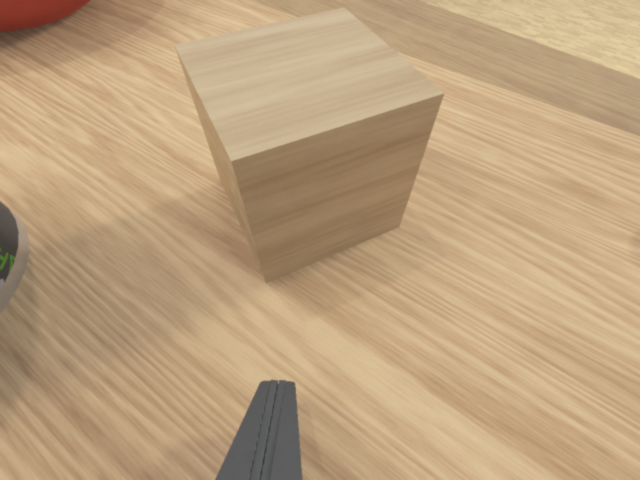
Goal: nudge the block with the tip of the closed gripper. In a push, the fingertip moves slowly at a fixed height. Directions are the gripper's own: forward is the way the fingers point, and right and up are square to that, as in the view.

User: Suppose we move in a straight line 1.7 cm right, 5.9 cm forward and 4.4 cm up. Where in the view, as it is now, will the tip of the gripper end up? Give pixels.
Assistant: [344, 171]

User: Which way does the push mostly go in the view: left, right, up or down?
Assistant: up

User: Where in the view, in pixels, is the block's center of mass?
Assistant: [303, 149]

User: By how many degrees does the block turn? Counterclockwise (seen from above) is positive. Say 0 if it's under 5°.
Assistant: 27

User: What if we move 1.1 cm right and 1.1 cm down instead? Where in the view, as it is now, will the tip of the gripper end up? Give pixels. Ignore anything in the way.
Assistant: [324, 424]
